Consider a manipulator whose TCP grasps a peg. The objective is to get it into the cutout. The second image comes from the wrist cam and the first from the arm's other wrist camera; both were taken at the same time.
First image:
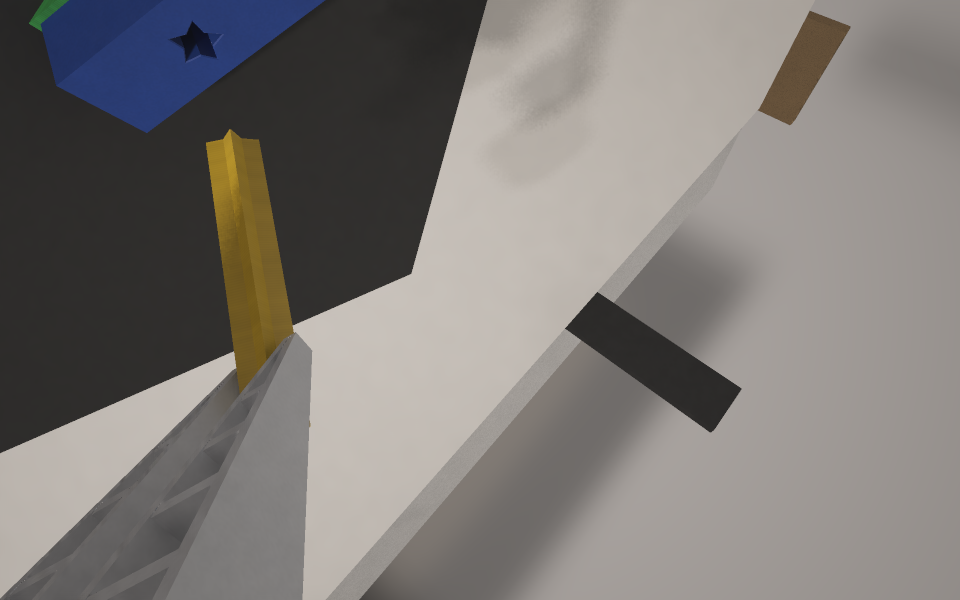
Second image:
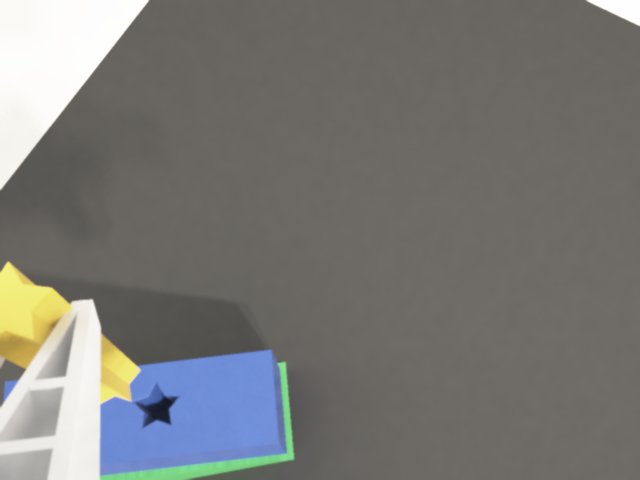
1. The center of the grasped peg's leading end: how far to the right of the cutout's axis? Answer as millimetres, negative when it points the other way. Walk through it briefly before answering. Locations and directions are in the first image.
Tip at [233, 146], cutout at [198, 43]
Gap along the axis ≈ 38.3 mm
Pushed straight in, it lands at [195, 42]
Its miss has a component of 2.1 px left
Scale that way ≈ 3.78 px/mm
Offset = 2.1 / 3.78 = 0.6 mm
=> -0.6
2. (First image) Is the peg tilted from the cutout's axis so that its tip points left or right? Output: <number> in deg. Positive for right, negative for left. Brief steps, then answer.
Tip at [233, 146]
50 mm back along its center line: [261, 318]
If it were straight, that would be at [295, 311]
The difference has a component of 34.2 px left
At about 4.61 px/mm, that's 34.2 / 4.61 = 7.4 mm
Its rear end leans asin(7.4 / 50) = 9° that way, so its tip points right
=> 9
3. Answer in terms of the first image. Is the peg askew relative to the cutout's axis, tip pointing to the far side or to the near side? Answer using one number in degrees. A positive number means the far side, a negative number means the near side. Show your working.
If it were straight, the peg would be seen about 50° from end-on
It's seen about 49° from end-on
Its rear end leans 50 - 49 = 1° to the near side, so its tip points to the far side
=> 1
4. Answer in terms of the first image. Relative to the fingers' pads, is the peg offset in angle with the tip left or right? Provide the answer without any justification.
right
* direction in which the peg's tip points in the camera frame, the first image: [-0.29, -0.89, 0.36]
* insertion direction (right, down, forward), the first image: [-0.42, -0.86, 0.30]
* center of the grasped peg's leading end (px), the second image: [114, 380]
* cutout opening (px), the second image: [156, 406]
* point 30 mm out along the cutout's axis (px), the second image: [124, 384]
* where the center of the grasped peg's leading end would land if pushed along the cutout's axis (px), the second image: [156, 409]
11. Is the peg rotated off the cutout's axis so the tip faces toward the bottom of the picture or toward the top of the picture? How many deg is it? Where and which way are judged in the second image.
up, 5°
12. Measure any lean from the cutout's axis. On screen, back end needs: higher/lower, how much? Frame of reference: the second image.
Higher, 5°
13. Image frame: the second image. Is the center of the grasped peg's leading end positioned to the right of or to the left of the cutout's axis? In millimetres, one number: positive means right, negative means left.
0.2
